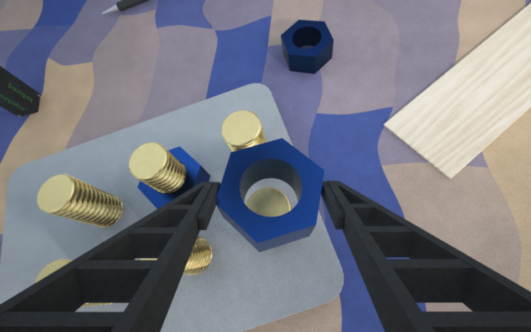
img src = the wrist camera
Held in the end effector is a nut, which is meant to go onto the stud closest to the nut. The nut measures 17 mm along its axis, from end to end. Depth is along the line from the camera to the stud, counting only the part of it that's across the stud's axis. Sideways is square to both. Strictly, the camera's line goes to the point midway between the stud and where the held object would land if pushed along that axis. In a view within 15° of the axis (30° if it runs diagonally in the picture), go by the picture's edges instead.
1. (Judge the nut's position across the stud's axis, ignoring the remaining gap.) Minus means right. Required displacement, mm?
2.6 mm

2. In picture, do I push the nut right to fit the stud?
No

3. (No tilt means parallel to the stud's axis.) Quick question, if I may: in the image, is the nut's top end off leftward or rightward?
It is off 8° rightward.

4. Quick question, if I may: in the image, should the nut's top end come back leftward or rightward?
It should come back 8° leftward.

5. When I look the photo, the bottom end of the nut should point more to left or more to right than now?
right

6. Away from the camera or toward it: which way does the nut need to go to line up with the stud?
away

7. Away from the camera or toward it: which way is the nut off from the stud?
toward

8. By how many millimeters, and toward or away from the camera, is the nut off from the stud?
1.5 mm toward the camera.
